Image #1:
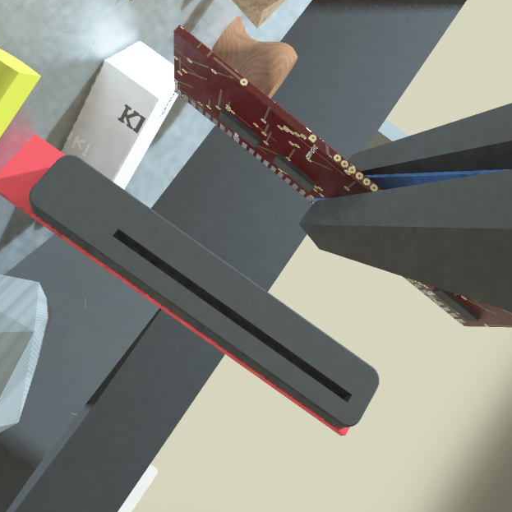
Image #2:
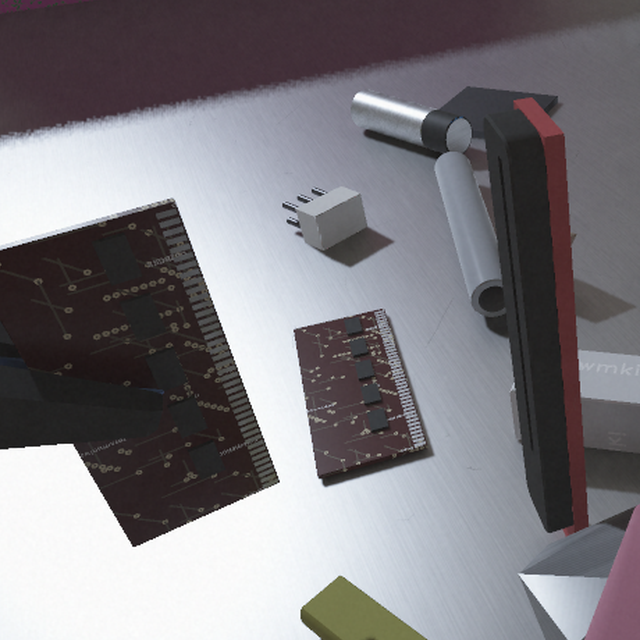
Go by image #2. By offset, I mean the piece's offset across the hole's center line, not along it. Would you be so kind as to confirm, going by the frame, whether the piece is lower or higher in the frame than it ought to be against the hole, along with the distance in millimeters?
Higher, 7.5 mm

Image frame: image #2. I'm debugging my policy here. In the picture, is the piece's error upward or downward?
Upward

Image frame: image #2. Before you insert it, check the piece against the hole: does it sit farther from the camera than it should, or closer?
Farther

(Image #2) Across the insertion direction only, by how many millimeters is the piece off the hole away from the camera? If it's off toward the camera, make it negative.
+13.0 mm

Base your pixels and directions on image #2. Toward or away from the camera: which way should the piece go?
Toward the camera

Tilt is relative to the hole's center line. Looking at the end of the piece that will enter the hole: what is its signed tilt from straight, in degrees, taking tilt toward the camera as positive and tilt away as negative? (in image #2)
-10°

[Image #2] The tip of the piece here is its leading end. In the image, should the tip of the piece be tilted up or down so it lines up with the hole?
down

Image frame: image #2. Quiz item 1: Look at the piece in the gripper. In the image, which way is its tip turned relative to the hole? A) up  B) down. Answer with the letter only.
A
